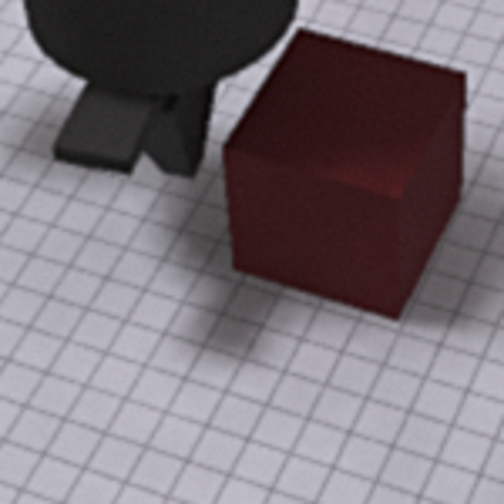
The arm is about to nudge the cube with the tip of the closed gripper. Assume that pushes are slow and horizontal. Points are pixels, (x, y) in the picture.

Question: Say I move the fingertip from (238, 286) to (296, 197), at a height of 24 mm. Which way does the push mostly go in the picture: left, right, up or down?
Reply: up

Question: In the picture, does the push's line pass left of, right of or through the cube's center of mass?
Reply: Left of it

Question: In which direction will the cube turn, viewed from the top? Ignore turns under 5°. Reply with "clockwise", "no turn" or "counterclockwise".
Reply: clockwise
